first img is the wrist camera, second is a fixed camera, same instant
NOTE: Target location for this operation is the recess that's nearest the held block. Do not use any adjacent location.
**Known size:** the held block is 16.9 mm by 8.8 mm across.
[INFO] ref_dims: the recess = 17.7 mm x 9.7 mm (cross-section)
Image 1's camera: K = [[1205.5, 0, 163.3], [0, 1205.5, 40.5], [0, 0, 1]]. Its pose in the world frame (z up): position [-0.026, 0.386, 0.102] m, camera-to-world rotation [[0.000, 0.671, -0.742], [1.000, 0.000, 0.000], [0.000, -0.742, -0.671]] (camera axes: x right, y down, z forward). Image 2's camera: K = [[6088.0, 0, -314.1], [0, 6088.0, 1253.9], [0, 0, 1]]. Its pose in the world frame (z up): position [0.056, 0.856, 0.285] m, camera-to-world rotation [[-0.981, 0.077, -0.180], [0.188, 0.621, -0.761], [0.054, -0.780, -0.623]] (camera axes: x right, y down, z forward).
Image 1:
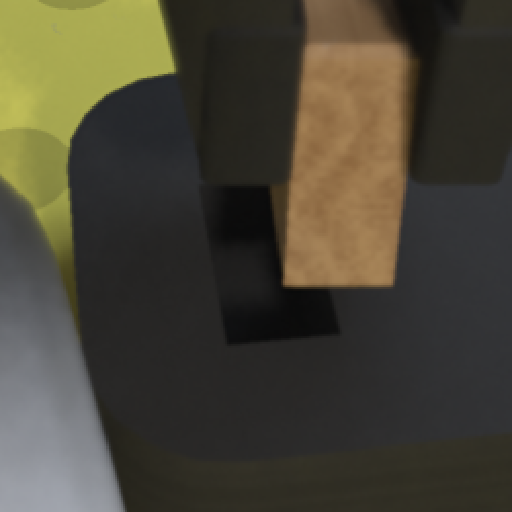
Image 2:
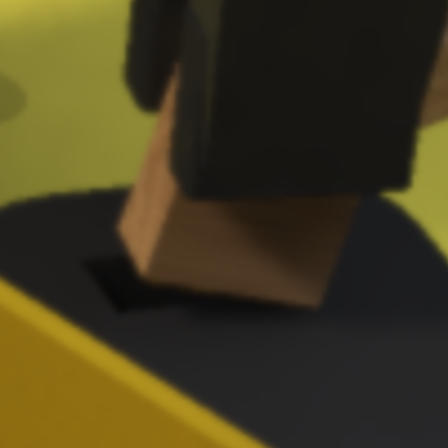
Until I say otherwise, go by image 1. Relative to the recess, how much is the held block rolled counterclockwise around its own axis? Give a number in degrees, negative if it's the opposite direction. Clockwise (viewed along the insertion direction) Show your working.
Across its lower end, its midline runs from (283, 228) to (367, 228)
Matched to the recess, that would run from (284, 231) to (366, 225)
So it's rolled about 7° clockwise
=> -7
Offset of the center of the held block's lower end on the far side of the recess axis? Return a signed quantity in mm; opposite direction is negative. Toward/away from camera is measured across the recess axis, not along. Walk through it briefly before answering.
Image 1: lower end at (325, 228), recess at (265, 255)
Image 2: lower end at (215, 275), recess at (190, 276)
Let g be the gap along the axis, d the offset away from image 1's camera, and s the offset to the right in image 1
s ≈ 4.9 mm
In image 1 it looks 2.9 mm out along the axis: 0.62 g + 0.79 d - 0.03 s = 2.9
In image 2 it looks 0.3 mm out along the axis: 0.87 g + 0.07 d - 0.48 s = 0.3
Solving: g = 2.9 mm, d = 1.6 mm
=> +1.6
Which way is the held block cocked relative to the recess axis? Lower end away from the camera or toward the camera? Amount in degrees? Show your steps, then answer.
If it were straight, the held block would be seen about 40° from end-on
It's seen about 53° from end-on
Its rear end leans 53 - 40 = 13° away from the camera, so its lower end points toward the camera
=> 13° toward
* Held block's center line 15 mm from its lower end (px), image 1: (337, 80)
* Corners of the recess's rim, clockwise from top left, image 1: (197, 184), (299, 175), (341, 334), (227, 345)
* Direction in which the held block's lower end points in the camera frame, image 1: [0.00, 0.87, 0.49]
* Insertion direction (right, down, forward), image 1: [0.00, 0.74, 0.67]
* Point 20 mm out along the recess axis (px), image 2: (214, 75)
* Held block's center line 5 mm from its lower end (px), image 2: (234, 225)
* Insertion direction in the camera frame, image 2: [-0.05, 0.78, 0.62]
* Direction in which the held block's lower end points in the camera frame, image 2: [-0.27, 0.78, 0.57]
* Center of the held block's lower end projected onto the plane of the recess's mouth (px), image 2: (212, 304)
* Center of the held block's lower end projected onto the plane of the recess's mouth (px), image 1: (322, 249)
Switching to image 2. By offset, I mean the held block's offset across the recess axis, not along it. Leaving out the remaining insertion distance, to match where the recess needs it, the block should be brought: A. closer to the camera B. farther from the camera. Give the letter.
B
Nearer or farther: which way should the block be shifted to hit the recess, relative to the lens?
Farther
